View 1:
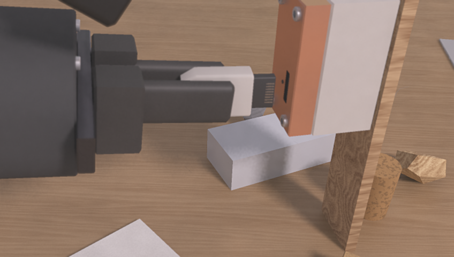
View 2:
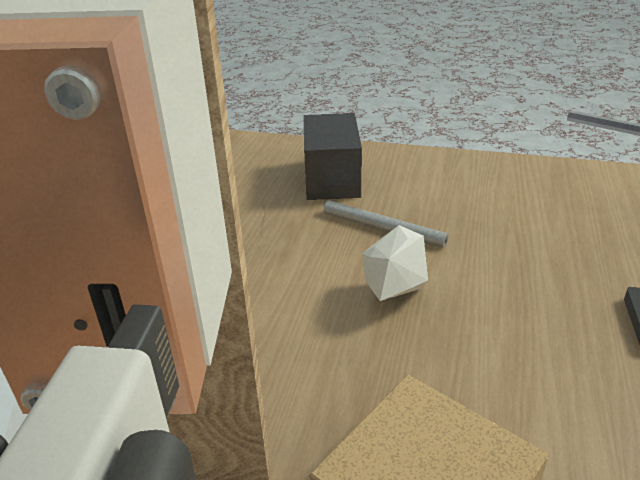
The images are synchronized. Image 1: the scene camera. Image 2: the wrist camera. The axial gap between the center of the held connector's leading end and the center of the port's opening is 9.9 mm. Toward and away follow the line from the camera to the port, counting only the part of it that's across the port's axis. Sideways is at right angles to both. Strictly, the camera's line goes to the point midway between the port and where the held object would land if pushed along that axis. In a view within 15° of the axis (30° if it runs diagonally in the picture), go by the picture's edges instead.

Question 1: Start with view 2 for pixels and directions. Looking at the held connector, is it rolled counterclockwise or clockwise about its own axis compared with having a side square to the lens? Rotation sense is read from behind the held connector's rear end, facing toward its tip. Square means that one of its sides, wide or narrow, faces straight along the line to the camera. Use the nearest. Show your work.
Across its tip, its midline runs from (142, 346) to (171, 348)
Square to the camera, that would run from (142, 341) to (171, 353)
So it's rolled about 28° counterclockwise
Answer: counterclockwise

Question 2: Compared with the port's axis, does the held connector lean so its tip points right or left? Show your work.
Tip at (157, 347)
20 mm back along its center line: (94, 477)
If it were straight, that would be at (112, 478)
The difference has a component of 17.2 px left
At about 9.48 px/mm, that's 17.2 / 9.48 = 1.8 mm
Its rear end leans asin(1.8 / 20) = 5° that way, so its tip points right
Answer: right

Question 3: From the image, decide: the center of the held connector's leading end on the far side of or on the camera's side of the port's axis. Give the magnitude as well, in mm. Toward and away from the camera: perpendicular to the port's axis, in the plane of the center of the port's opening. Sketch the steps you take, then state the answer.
View 2: tip at (157, 347), port at (113, 323)
View 1: tip at (273, 90), port at (286, 87)
Let g be the gap along the axis, d the offset away from view 2's camera, and s the offset to the right in view 2
s ≈ 6.8 mm
In view 2 it looks 0.9 mm out along the axis: 0.72 g + 0.69 d - 0.03 s = 0.9
In view 1 it looks 5.7 mm out along the axis: 0.94 g + 0.28 d - 0.18 s = 5.7
Solving: g = 10.0 mm, d = -8.8 mm
Answer: camera's side, 8.8 mm

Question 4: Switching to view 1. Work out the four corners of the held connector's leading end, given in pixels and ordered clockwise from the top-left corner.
(274, 72), (276, 77), (272, 108), (270, 103)

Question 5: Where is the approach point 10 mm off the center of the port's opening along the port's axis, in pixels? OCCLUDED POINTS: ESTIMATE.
(265, 88)

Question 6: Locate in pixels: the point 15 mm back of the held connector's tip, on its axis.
(239, 91)

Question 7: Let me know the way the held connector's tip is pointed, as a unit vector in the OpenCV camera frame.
[0.99, -0.04, 0.14]

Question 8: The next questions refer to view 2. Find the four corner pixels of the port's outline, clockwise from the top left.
(85, 283), (116, 283), (138, 360), (110, 360)

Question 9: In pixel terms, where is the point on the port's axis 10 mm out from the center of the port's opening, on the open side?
(92, 372)

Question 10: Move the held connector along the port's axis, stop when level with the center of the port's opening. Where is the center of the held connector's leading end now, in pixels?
(173, 299)

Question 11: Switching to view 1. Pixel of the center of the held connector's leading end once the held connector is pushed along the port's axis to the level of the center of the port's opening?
(294, 88)

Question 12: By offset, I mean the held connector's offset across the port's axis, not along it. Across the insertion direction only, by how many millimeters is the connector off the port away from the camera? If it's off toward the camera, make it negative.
-11.0 mm

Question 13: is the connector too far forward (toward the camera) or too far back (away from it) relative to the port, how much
too far forward, 11.0 mm
